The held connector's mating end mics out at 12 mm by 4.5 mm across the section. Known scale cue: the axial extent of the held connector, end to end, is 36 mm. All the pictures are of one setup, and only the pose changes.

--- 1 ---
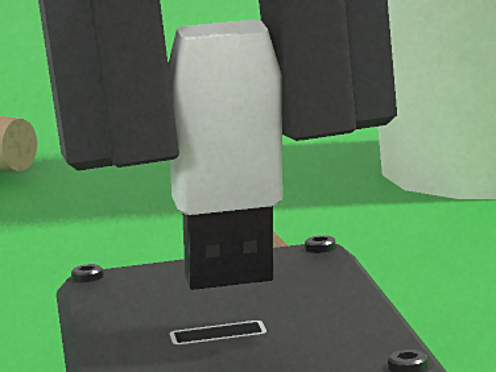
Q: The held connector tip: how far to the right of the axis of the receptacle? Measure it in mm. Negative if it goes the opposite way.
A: +2.3
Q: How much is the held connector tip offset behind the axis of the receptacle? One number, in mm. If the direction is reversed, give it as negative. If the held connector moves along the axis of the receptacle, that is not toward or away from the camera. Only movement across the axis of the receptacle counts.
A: +0.2
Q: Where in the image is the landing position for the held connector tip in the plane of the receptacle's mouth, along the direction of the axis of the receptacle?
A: (233, 330)
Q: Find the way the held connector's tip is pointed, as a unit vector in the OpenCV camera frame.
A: [0.04, 0.86, 0.50]

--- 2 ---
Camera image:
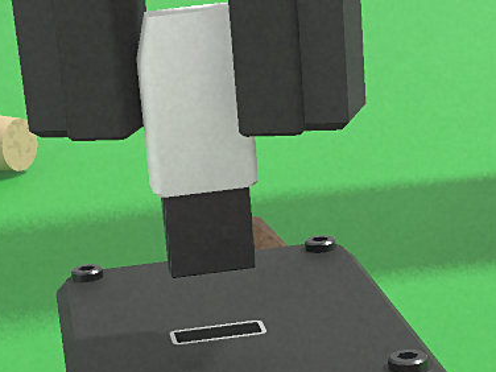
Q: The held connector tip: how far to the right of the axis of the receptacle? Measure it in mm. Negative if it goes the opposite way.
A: 0.0
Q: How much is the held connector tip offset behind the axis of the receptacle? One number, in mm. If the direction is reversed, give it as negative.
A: +0.1
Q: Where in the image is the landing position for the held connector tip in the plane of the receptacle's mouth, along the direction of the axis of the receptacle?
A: (217, 332)
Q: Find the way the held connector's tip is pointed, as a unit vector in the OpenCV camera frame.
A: [0.10, 0.92, 0.37]
